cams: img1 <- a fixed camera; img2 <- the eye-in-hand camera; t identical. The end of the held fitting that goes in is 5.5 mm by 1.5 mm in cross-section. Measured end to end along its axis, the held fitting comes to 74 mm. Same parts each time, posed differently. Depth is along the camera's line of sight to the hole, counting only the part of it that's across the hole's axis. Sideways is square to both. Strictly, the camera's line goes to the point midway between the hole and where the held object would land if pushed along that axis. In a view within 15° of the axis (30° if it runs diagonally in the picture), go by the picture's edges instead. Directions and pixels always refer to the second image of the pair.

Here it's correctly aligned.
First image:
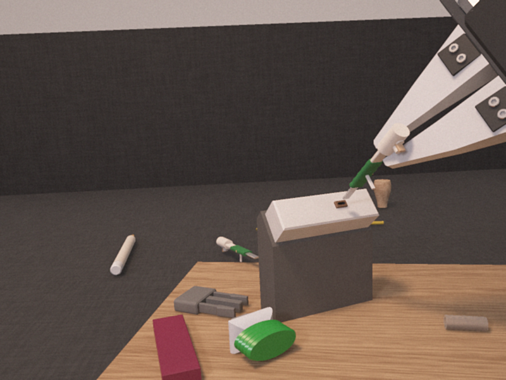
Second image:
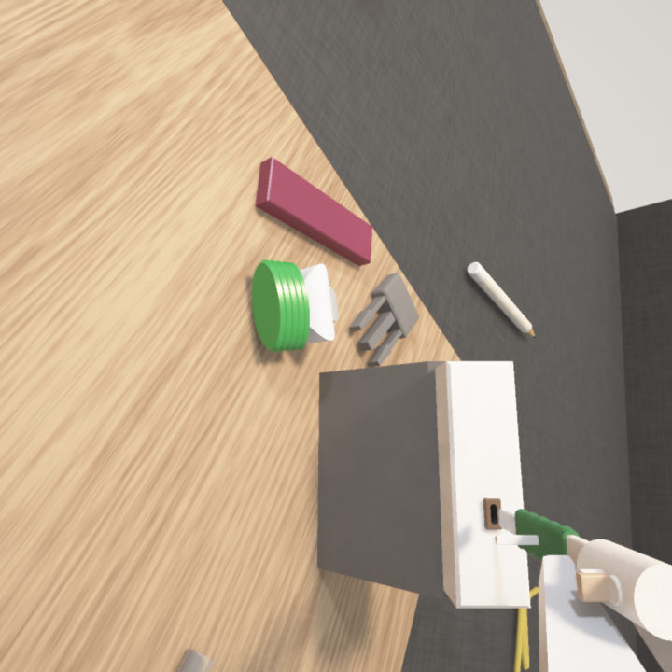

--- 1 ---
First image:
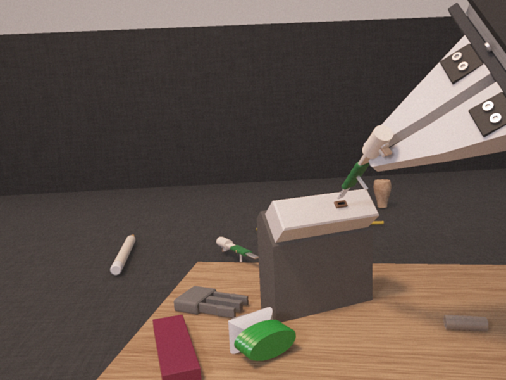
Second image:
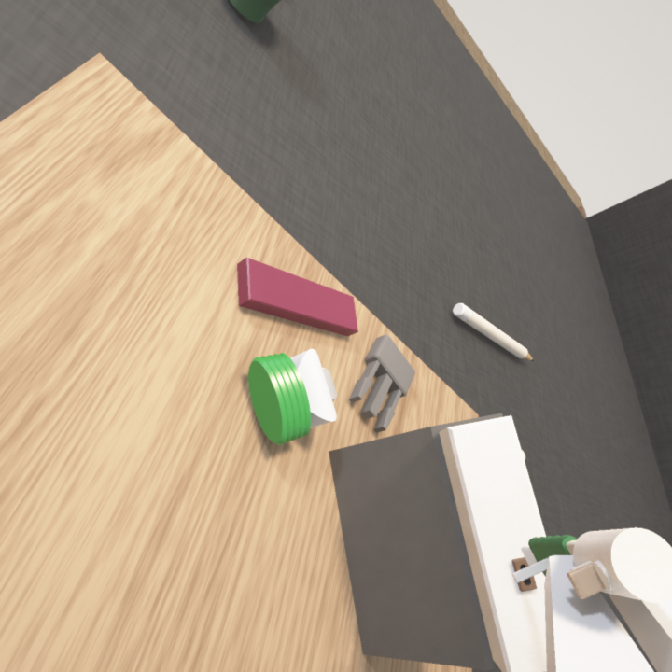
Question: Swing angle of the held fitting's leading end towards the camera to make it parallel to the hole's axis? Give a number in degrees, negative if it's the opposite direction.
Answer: 7
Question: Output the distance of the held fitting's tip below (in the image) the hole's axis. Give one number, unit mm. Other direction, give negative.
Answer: -5
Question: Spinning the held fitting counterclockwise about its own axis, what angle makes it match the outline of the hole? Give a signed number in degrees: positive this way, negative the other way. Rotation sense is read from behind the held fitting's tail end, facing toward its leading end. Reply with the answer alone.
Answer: -12
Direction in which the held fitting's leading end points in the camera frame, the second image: [0.11, 0.40, 0.91]
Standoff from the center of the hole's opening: 12 mm

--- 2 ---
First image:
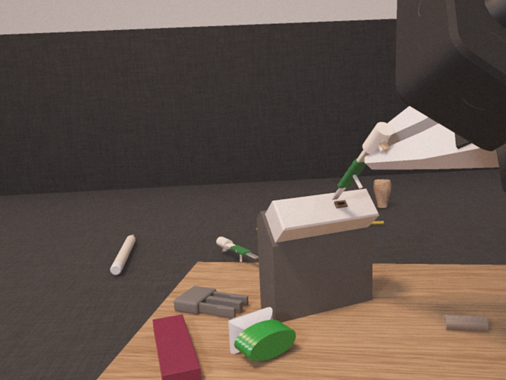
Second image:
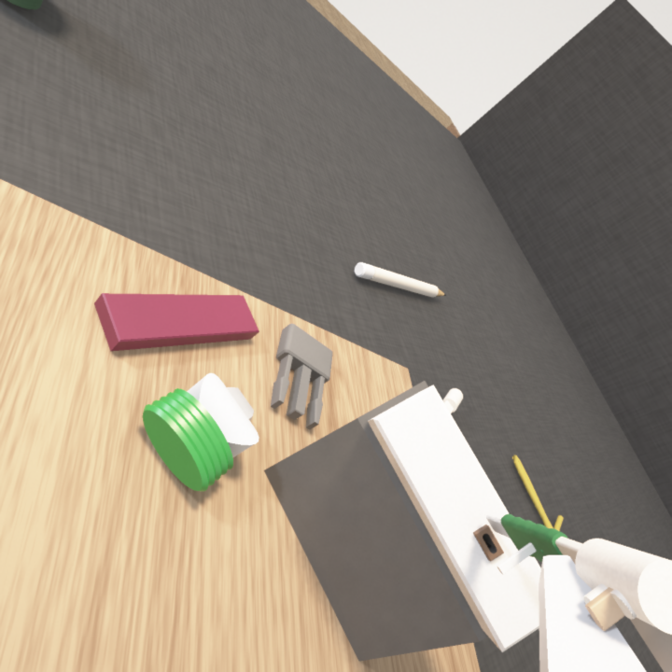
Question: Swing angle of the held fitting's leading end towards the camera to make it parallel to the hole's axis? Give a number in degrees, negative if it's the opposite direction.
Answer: -1
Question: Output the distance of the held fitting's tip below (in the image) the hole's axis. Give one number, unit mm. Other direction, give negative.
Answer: -6
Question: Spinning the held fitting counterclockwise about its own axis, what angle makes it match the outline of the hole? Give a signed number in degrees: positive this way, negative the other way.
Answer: -2
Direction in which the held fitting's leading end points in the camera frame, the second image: [-0.06, 0.23, 0.97]
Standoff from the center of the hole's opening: 2 mm

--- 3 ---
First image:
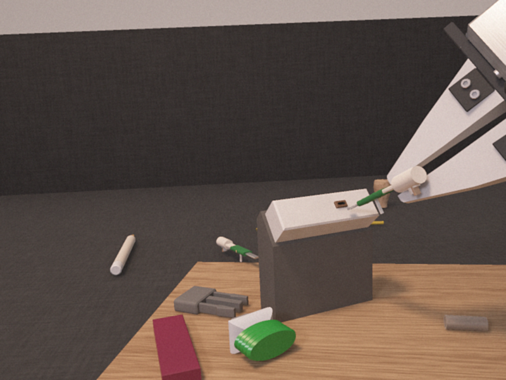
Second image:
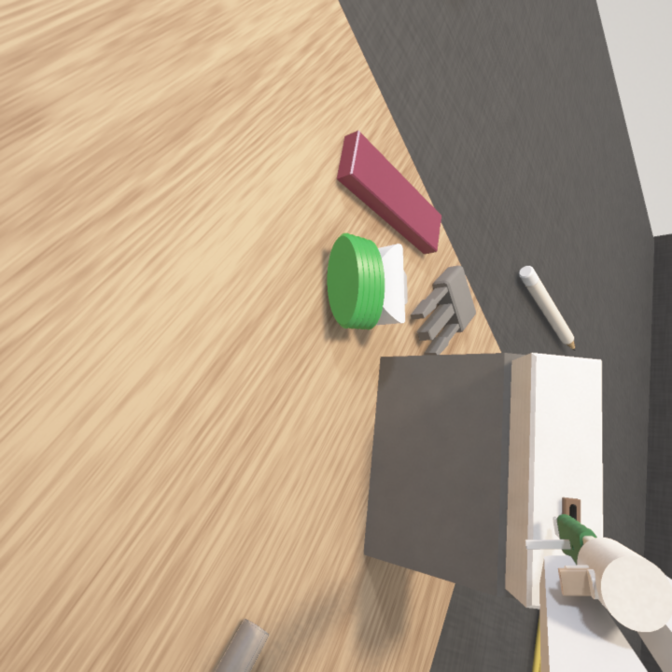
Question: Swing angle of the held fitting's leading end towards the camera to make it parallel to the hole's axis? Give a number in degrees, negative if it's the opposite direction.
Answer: 15
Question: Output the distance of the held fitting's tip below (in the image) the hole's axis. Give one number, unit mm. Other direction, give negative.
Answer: 5
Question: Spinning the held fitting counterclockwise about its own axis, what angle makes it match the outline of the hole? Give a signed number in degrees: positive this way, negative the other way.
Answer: -10
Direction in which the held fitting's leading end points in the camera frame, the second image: [0.26, 0.23, 0.94]
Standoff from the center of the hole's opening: 2 mm
